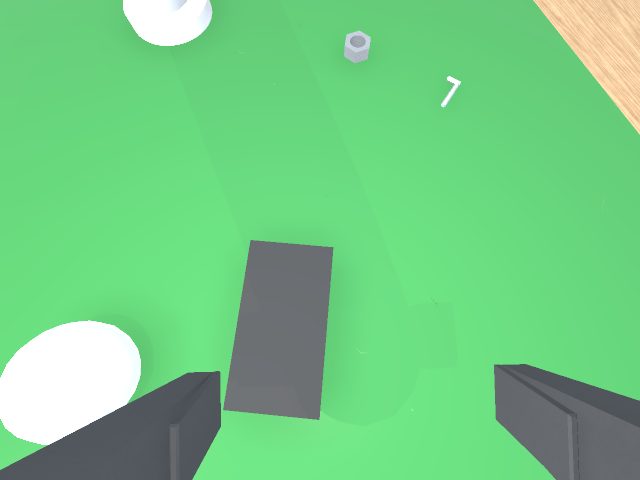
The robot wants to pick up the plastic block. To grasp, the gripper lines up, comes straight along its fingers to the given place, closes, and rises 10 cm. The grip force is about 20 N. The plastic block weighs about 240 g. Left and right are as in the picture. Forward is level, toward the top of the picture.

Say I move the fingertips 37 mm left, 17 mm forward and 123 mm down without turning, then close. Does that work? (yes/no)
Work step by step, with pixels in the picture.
Open fingertips: (226, 332) and (343, 329)
Their height above the table: 33 mm
Way in: clear.
The fingers overlap it by 6 mm from their tips.
Width at the pads: 64 mm
Once gripped, the pads press on it about 5° from head-on.
Weight: about 240 g
Center of mass: (285, 323)
The pads can hold that.
Answer: yes
